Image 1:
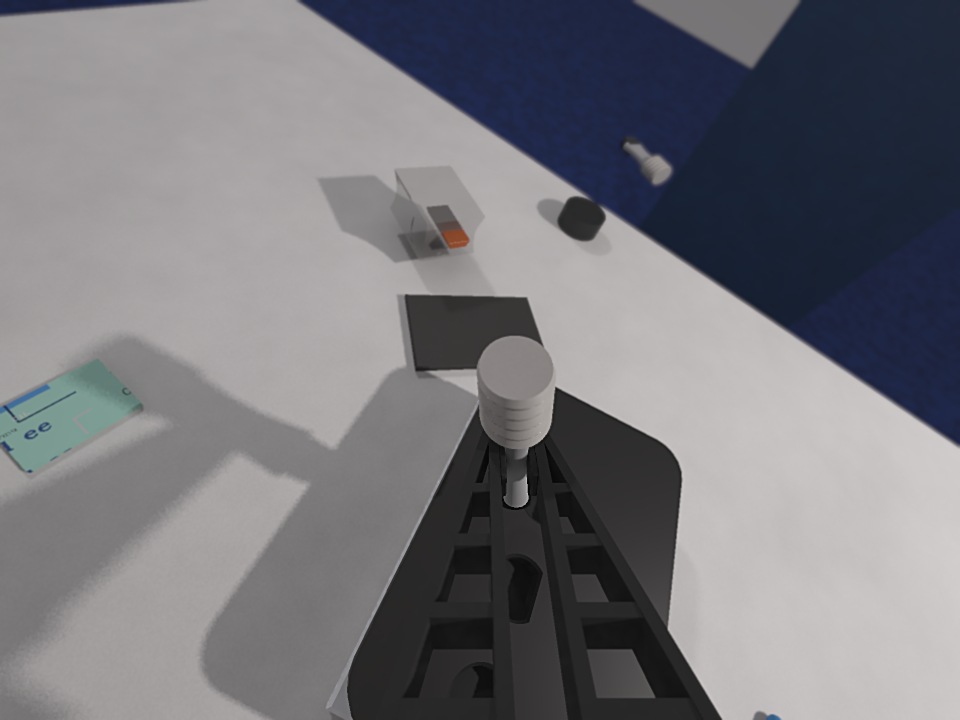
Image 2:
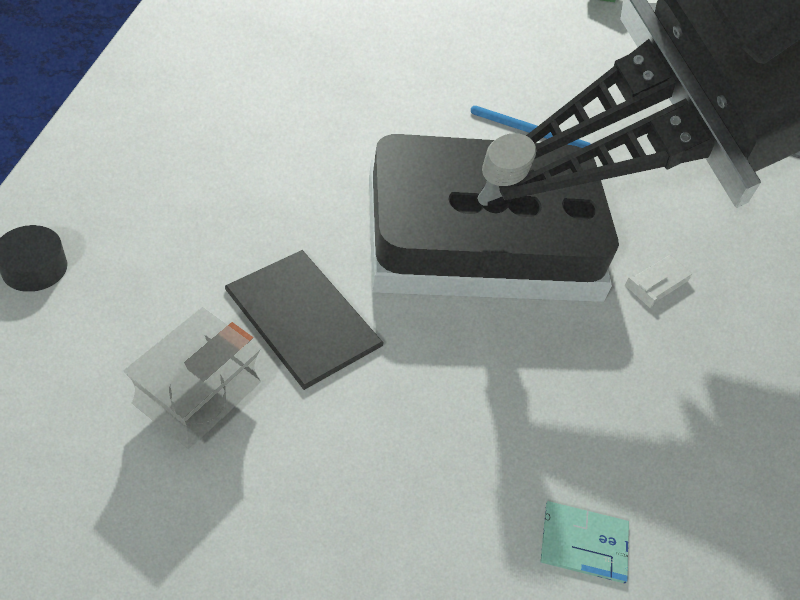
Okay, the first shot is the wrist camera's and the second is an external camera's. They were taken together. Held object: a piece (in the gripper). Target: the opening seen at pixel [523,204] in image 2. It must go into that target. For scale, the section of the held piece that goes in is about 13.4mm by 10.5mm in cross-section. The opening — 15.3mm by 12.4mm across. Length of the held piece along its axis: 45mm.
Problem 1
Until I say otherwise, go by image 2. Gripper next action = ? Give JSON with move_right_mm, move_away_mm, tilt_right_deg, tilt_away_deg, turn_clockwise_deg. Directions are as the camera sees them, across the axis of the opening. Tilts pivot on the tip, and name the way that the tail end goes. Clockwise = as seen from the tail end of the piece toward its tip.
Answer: {"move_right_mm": 12.8, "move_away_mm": 18.7, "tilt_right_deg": -2, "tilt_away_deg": 22, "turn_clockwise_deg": 22}
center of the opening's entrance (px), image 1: (518, 587)
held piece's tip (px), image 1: (514, 487)
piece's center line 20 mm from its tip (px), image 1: (514, 442)
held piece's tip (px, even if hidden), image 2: (495, 199)
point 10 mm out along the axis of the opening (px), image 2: (529, 188)
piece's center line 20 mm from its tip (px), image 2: (501, 179)
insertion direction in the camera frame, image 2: [-0.12, 0.63, 0.77]
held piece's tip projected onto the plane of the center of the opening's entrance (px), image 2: (488, 223)
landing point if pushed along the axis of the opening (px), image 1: (497, 502)

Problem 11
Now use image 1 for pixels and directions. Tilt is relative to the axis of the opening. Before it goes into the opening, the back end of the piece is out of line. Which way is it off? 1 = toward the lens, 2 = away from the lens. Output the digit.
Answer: 1
